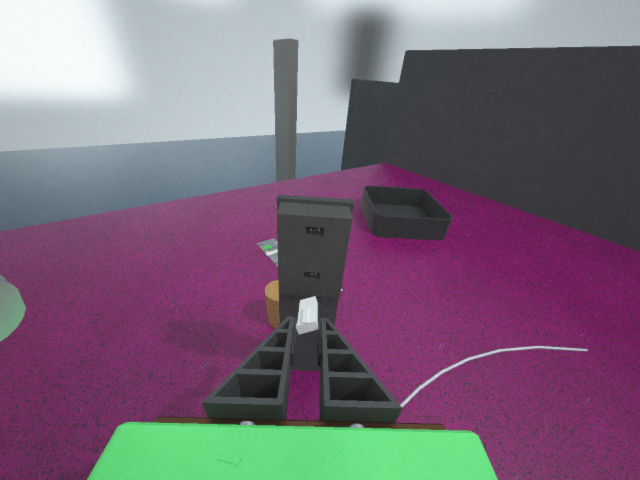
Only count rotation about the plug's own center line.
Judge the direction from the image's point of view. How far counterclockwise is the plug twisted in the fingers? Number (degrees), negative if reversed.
20
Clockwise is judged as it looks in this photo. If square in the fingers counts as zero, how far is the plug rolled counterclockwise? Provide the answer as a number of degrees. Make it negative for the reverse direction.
20
